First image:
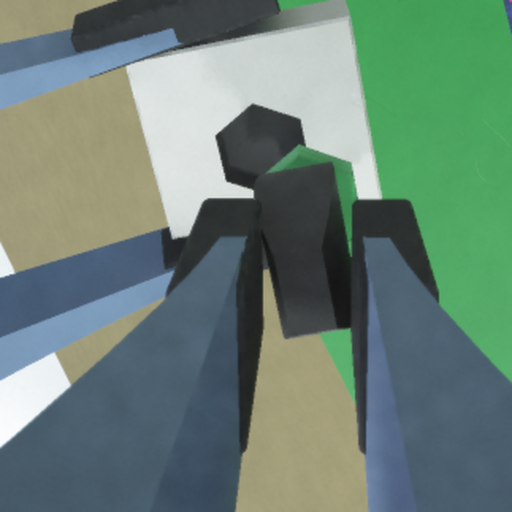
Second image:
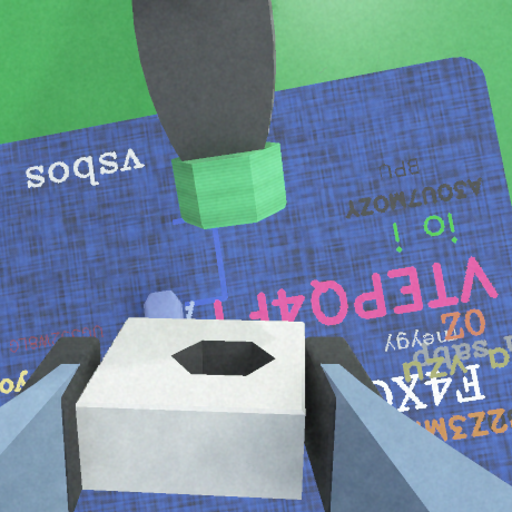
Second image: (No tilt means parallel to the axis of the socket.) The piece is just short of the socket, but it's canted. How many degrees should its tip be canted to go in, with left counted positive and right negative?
+8.4°
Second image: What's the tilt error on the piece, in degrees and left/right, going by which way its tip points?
8.4° right
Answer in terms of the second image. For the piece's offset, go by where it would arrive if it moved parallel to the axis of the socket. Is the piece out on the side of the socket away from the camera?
Yes
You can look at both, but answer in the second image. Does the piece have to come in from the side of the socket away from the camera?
Yes
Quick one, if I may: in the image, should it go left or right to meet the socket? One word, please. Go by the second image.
left
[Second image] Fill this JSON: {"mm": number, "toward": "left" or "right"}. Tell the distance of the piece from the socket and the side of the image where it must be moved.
{"mm": 2.0, "toward": "left"}
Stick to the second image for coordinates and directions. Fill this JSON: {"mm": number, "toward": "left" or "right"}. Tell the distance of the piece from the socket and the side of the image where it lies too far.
{"mm": 2.0, "toward": "right"}
